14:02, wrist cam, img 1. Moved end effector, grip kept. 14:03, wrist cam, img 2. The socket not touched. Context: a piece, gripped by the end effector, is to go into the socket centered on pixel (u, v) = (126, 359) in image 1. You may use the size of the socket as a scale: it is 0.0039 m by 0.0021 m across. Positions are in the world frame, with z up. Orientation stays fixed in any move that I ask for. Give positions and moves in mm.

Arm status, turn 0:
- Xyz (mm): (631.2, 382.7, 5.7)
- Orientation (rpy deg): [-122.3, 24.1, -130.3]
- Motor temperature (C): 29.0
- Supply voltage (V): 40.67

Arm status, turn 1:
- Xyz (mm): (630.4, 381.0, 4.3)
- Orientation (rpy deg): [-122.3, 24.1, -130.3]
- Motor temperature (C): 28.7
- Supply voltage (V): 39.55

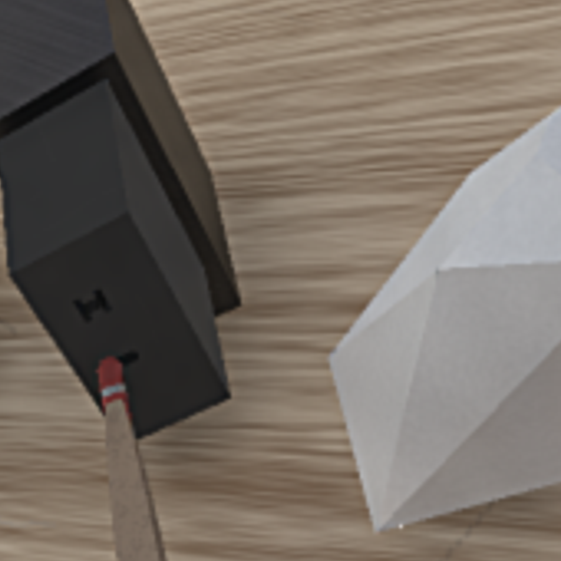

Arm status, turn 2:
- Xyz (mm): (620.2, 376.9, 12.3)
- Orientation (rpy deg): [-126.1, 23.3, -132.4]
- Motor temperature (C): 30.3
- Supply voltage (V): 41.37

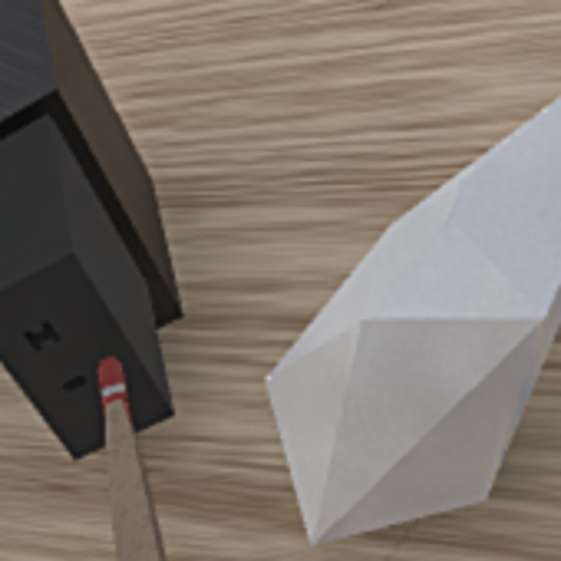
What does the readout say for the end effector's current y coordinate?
376.9
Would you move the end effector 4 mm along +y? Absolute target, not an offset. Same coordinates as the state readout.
(620.2, 380.9, 12.3)
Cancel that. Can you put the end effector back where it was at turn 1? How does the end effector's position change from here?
(10.2, 4.1, -8.0)
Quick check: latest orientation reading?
[-126.1, 23.3, -132.4]
